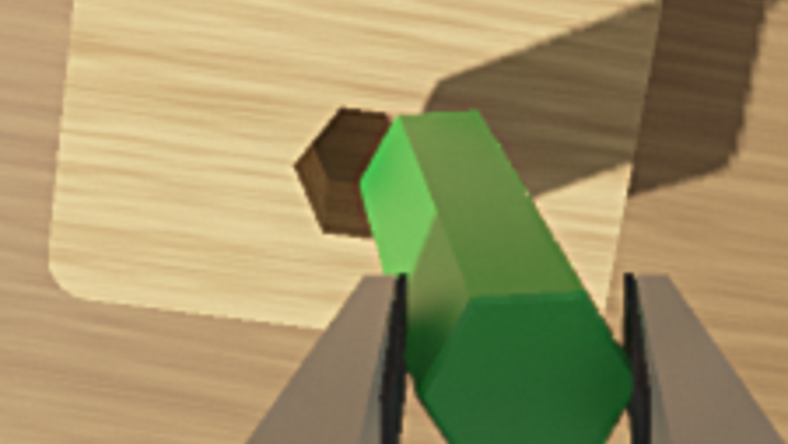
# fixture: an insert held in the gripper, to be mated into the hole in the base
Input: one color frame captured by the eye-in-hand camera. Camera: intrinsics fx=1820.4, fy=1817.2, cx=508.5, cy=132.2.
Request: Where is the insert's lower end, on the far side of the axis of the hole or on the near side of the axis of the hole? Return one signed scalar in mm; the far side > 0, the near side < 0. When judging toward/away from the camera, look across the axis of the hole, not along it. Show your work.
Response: Leading end at (438, 178), hole at (369, 175)
Gap along the axis ≈ 8.3 mm
Pushed straight in, it lands at (436, 156)
Its miss has a component of 17.4 px to the near side
Scale that way ≈ 8.37 px/mm
Offset = 17.4 / 8.37 = 2.1 mm
So: -2.1
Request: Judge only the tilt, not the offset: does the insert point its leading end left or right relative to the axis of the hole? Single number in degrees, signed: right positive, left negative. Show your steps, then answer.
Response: Leading end at (438, 178)
50 mm back along its center line: (502, 326)
If it were straight, that would be at (455, 360)
The difference has a component of 47.9 px right
At about 12.03 px/mm, that's 47.9 / 12.03 = 4.0 mm
Its rear end leans asin(4.0 / 50) = 5° that way, so its leading end points left
So: -5
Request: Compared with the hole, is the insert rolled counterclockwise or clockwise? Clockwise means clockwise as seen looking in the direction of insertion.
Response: counterclockwise
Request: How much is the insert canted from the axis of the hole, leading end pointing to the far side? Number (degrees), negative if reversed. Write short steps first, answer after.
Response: Leading end at (438, 178)
50 mm back along its center line: (502, 326)
If it were straight, that would be at (455, 360)
The difference has a component of 31.8 px to the near side
At about 11.14 px/mm, that's 31.8 / 11.14 = 2.9 mm
Its rear end leans asin(2.9 / 50) = 3° that way, so its leading end points to the far side
So: 3
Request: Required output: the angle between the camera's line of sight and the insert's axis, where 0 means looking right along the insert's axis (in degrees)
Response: 16°
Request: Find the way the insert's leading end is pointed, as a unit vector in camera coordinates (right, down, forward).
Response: [-0.14, -0.22, 0.96]
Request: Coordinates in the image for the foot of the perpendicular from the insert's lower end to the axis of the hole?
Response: (369, 198)
